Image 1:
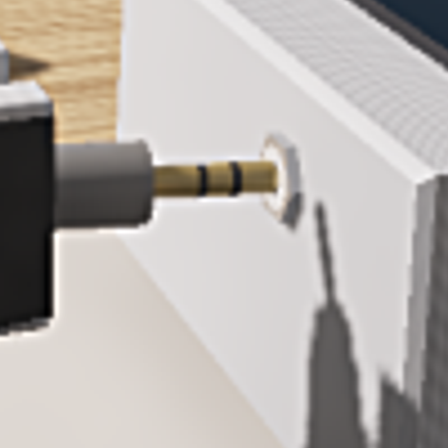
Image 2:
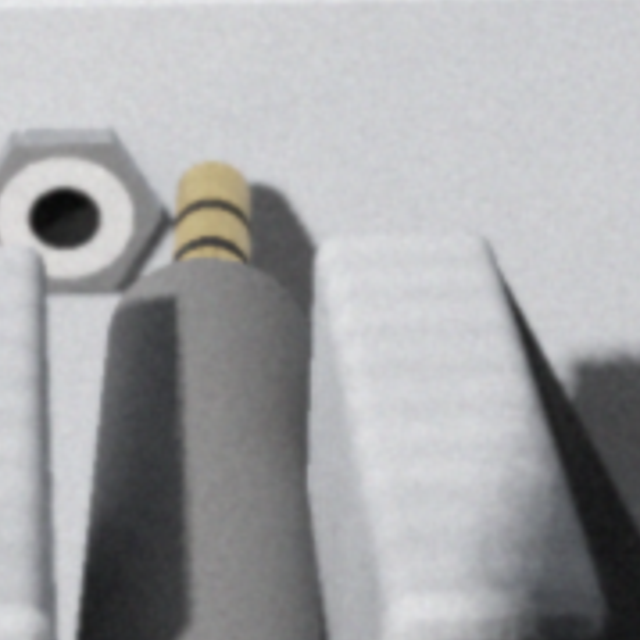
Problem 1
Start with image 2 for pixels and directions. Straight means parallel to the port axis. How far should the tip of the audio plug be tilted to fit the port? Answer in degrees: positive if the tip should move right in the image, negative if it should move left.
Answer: -4°
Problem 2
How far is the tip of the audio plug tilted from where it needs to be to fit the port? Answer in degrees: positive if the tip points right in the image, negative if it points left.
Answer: +4°
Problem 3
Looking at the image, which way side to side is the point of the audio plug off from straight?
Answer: Right
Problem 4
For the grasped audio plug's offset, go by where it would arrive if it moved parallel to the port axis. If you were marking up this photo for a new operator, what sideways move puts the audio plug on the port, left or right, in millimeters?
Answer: Left, 7 mm
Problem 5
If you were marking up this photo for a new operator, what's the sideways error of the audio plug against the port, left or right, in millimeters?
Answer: Right, 7 mm
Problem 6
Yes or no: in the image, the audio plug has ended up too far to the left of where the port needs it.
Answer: No
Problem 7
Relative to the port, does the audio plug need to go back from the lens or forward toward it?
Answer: Back from the lens, 3 mm.
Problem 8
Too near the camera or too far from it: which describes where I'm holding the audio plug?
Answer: Too near the camera.
